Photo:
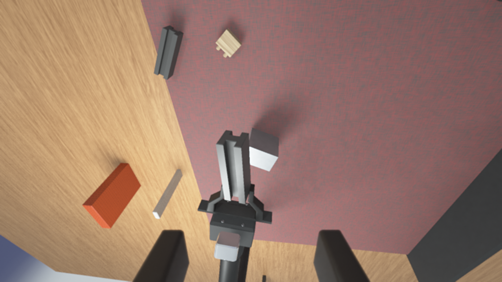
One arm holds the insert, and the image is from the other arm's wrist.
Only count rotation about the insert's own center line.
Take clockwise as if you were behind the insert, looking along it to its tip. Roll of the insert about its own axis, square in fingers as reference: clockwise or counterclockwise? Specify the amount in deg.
8.6° counterclockwise
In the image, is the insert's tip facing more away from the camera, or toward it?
toward
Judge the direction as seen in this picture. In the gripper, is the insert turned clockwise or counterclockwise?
clockwise
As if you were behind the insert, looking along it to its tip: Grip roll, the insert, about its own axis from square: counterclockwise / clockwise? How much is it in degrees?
8.6° counterclockwise
